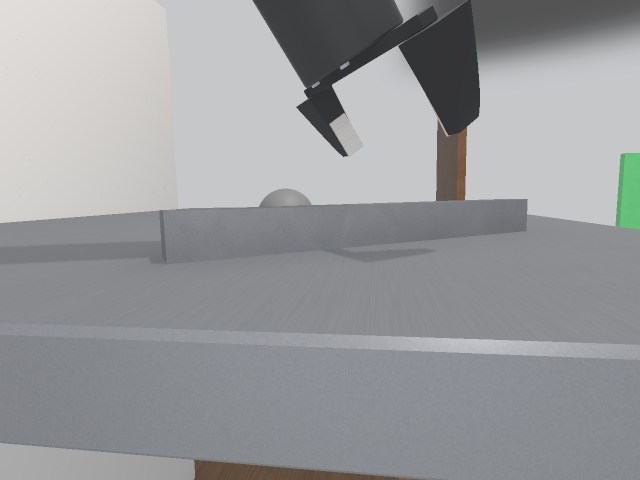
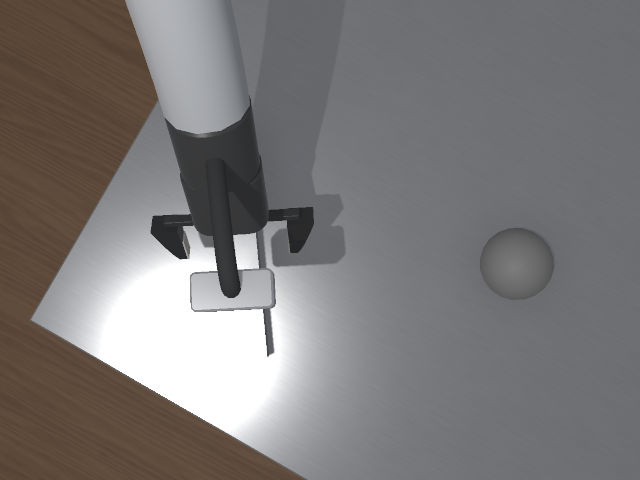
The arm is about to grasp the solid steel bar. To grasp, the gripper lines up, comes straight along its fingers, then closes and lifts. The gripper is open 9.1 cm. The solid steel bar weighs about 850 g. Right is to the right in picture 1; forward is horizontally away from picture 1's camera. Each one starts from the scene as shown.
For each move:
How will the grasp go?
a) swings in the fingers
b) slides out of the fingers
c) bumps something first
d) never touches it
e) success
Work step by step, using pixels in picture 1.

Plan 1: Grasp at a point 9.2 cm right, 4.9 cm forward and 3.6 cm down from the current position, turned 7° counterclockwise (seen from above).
Open fingertips: [460, 201] and [585, 202]
Their height above the table: 2.0 cm
Way in: clear.
The fingers overlap it by 0.7 cm from their tips.
Width at the pads: 2.1 cm
Once gripped, the pads press on it head-on.
Weight: about 850 g
Center of mass: [379, 222]
That's more twist than the pads can resist.
Answer: a

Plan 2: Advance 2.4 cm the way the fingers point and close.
Open fingertips: [374, 180] and [476, 172]
Their height above the table: 3.7 cm
Way in: clear.
Between the pads: nothing. They close 1.4 cm short of it.
Answer: d
